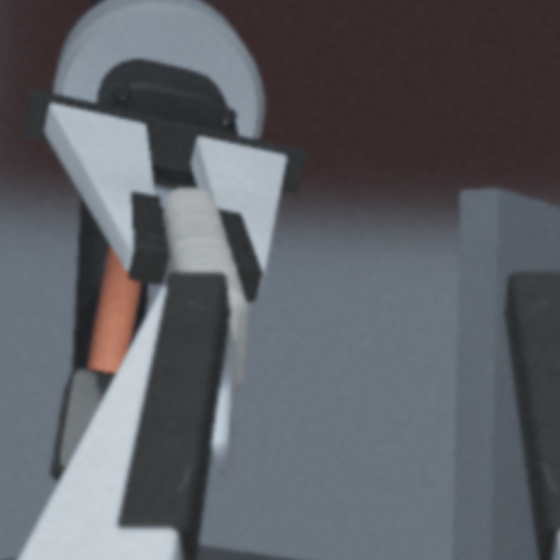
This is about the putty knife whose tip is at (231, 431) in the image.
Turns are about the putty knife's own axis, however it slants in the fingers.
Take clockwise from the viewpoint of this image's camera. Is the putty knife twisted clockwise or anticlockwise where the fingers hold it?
anticlockwise

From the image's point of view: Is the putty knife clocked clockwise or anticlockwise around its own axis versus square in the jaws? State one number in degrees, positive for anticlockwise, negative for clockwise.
11
